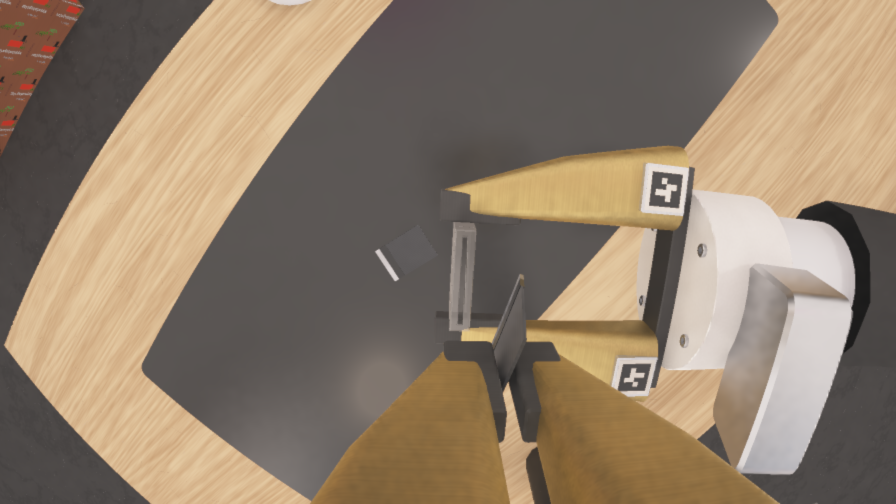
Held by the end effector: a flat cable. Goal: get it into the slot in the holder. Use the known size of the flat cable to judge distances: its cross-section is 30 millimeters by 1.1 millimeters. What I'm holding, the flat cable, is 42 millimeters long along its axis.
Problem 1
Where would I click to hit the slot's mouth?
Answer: [462, 282]
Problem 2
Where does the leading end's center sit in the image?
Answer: [502, 322]
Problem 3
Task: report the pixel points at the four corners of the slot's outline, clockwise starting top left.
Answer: [462, 237], [468, 238], [462, 324], [457, 324]
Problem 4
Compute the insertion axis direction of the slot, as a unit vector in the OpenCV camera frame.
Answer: [-0.01, -0.25, 0.97]
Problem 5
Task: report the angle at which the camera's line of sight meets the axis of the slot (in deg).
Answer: 18
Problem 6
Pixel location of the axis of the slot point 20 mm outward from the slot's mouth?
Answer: [465, 303]
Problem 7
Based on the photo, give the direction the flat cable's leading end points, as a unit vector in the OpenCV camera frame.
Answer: [0.13, -0.24, 0.96]
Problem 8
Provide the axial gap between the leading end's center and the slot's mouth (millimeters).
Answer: 29.9
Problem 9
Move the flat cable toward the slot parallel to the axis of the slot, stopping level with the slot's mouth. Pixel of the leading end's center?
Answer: [491, 288]
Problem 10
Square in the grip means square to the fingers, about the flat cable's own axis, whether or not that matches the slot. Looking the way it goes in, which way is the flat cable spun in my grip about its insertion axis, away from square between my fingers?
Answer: Clockwise
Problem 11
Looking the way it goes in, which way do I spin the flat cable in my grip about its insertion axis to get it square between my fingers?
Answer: Counterclockwise
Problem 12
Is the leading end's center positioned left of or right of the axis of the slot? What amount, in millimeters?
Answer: 9.1 mm right
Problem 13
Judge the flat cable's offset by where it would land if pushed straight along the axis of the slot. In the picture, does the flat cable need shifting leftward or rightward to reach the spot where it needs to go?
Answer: It needs shifting leftward.
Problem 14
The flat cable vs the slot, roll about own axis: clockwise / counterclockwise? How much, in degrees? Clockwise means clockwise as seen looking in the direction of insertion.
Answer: 16° clockwise
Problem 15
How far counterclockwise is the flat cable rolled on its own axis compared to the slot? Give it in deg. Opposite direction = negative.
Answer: -16
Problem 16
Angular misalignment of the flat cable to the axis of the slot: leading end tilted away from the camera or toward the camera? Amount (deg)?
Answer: 2° away
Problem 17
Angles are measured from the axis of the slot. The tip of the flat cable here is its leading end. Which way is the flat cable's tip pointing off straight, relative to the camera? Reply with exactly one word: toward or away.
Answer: away
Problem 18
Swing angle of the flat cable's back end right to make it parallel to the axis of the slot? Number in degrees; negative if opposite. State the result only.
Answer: 8
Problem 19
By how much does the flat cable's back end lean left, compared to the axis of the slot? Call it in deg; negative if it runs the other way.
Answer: 8
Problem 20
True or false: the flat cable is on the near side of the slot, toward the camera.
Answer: False
